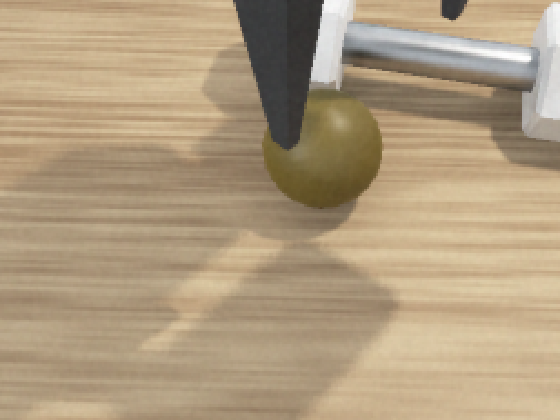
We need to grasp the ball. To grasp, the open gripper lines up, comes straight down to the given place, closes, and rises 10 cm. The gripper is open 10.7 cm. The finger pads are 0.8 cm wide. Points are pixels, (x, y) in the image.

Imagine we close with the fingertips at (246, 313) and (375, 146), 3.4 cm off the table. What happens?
A finger hits the ball on the way in.
